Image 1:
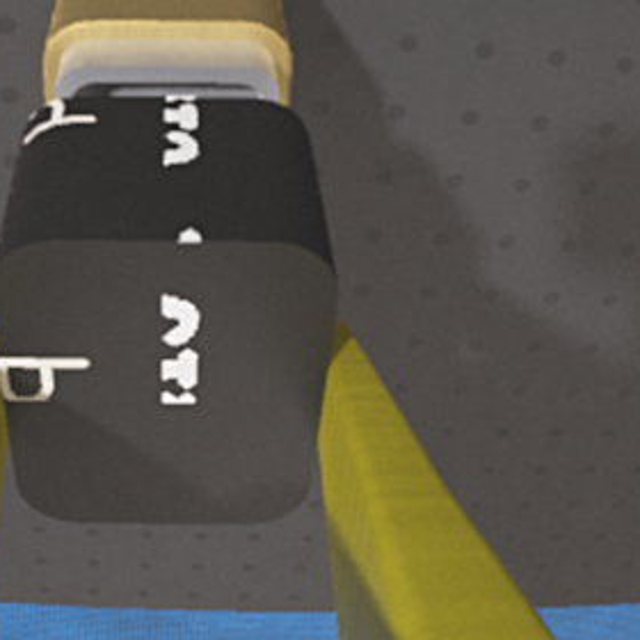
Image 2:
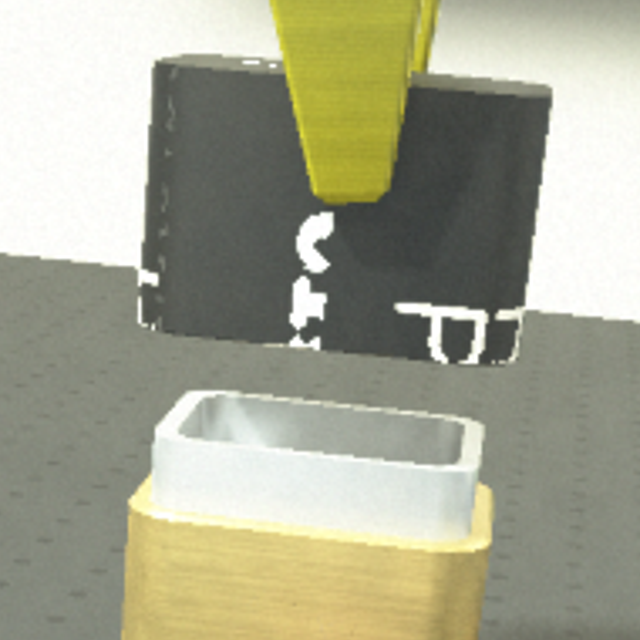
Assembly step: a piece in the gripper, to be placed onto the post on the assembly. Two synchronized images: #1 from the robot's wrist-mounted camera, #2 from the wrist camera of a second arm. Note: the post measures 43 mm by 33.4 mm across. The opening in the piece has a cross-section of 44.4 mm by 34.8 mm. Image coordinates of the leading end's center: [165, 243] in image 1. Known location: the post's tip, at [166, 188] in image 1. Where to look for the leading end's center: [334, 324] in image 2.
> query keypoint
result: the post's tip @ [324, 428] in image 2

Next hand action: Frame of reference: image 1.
It's lined up and straight, so guide it straight on.

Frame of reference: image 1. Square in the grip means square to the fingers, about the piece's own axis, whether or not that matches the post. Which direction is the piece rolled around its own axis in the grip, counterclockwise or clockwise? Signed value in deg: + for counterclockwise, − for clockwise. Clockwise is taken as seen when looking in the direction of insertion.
0

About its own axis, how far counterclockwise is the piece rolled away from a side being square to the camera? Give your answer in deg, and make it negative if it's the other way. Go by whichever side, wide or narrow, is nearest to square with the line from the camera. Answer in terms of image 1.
1

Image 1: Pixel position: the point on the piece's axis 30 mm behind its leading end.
[163, 389]

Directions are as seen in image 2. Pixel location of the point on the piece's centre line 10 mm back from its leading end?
[342, 248]

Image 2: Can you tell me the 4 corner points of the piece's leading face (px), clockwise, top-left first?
[126, 330], [180, 284], [519, 319], [517, 371]

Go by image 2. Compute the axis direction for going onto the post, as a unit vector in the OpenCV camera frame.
[-0.08, 0.93, 0.37]

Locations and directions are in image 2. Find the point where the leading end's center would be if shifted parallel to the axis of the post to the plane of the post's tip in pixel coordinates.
[324, 428]

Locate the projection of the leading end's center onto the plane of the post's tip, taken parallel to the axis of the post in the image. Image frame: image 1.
[166, 188]
